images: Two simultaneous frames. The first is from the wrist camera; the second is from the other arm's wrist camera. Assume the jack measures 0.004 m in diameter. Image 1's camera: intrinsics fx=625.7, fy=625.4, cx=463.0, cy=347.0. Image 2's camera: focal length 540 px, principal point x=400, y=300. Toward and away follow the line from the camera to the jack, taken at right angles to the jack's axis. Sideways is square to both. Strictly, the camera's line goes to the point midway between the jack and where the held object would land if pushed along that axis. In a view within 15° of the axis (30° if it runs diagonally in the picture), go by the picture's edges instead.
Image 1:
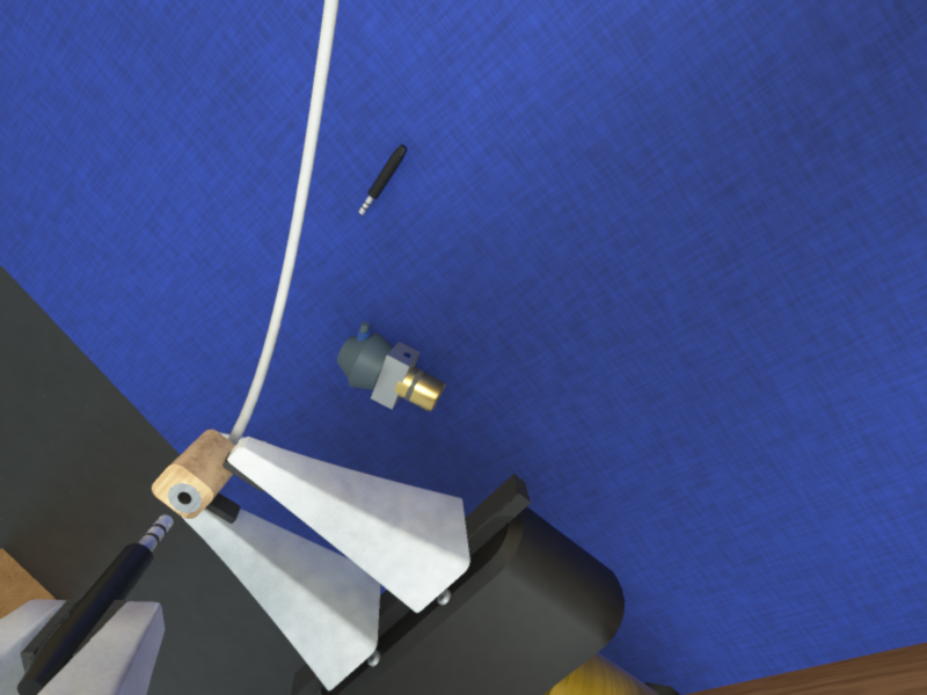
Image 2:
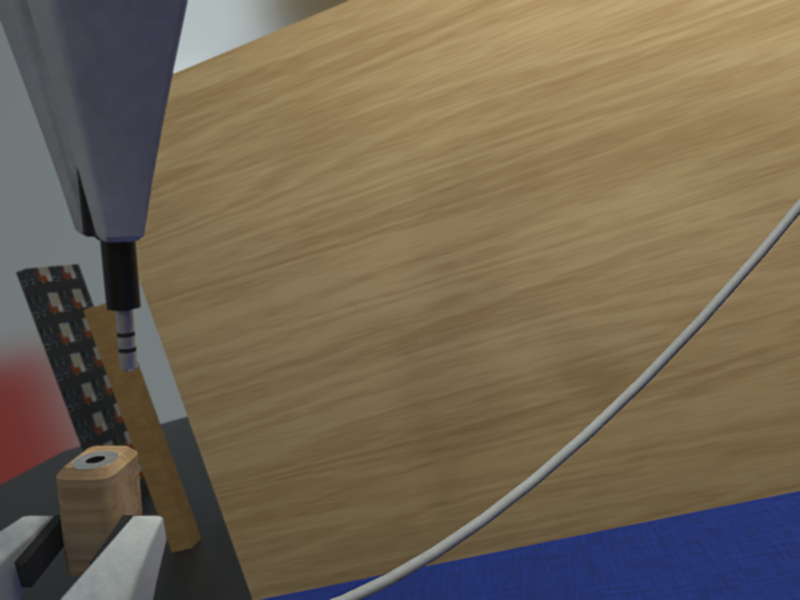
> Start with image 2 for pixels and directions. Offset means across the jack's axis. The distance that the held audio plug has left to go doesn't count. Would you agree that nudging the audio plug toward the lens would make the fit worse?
Yes
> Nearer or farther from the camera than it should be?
nearer
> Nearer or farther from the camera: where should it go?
farther
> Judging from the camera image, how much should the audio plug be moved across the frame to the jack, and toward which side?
8.2 mm toward the left
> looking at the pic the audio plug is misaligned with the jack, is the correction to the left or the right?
to the left
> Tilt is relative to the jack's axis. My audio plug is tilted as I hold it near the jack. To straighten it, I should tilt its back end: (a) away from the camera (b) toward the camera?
a
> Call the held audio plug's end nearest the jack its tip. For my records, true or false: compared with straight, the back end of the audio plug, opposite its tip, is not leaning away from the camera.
True
